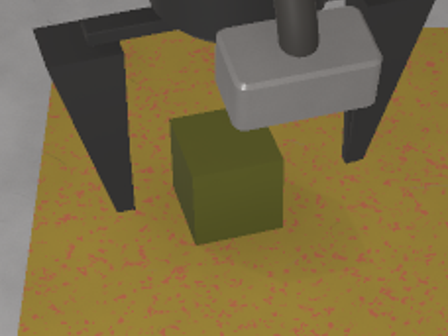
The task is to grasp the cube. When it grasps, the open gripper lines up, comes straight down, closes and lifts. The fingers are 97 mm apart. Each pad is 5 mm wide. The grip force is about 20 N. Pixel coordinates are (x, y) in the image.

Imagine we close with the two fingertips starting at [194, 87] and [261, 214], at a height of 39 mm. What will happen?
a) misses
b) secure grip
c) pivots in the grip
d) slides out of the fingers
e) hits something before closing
b
